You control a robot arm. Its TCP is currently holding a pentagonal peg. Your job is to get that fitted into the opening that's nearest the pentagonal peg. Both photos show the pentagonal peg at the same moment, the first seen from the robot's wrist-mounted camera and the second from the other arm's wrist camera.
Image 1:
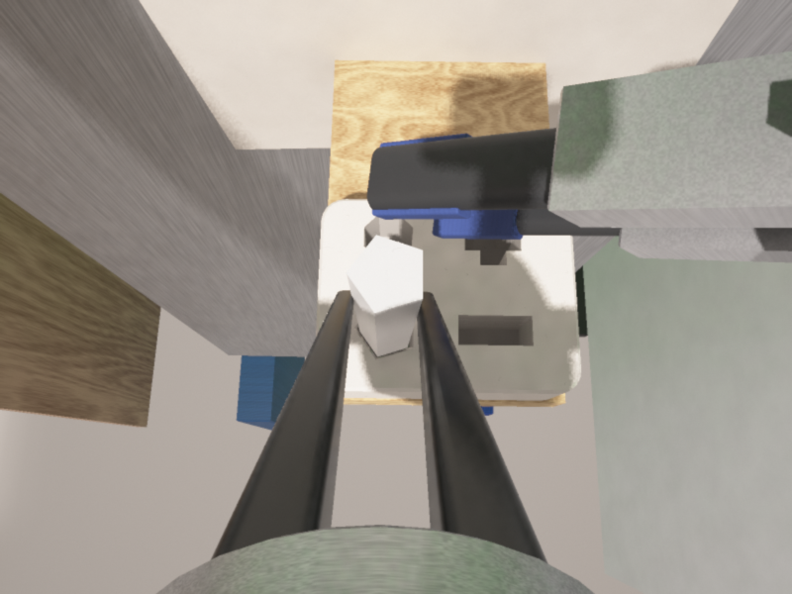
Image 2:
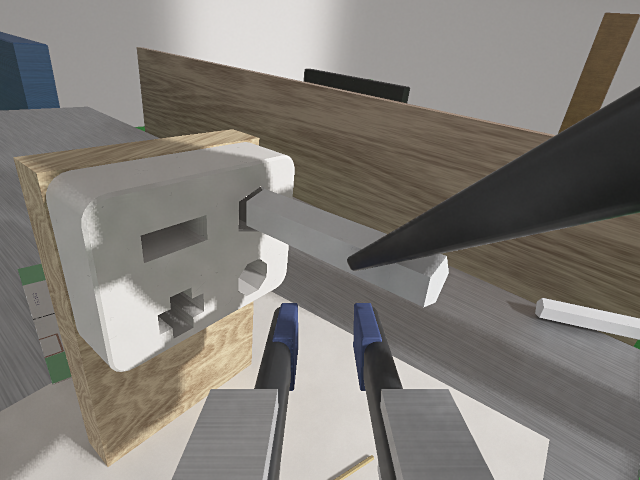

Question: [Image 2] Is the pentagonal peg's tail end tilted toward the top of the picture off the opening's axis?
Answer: Yes

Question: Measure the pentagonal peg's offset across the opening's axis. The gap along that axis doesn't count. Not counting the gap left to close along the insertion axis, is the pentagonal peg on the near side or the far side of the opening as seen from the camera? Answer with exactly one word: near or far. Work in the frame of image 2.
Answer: near

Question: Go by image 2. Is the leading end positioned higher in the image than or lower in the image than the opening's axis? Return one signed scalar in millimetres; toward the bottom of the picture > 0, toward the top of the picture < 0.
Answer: -2

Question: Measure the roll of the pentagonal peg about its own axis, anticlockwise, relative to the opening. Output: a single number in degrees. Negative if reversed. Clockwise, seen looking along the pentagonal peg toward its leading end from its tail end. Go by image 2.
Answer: 0

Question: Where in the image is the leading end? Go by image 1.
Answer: (386, 332)

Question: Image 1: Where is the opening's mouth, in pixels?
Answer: (386, 328)

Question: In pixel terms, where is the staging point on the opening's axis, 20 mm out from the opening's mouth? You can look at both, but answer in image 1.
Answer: (386, 318)

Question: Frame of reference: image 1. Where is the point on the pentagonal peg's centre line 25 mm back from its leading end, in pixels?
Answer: (386, 322)

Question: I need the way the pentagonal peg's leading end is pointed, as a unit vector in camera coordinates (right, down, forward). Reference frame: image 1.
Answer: [-0.02, 0.21, 0.98]

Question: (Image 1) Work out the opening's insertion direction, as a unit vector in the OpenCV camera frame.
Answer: [0.00, 0.26, 0.97]

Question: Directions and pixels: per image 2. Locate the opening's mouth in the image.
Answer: (255, 211)

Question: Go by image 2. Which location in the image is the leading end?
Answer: (259, 209)

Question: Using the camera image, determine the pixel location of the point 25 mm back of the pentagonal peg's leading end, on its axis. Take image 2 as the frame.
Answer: (293, 223)

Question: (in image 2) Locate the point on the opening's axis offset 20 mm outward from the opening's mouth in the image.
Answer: (281, 223)

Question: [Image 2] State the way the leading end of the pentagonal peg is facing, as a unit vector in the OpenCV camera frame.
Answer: [-0.77, -0.33, 0.55]

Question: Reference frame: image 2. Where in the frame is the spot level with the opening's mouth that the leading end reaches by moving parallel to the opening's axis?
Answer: (255, 207)

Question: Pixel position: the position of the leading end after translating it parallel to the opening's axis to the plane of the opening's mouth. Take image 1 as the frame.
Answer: (386, 333)
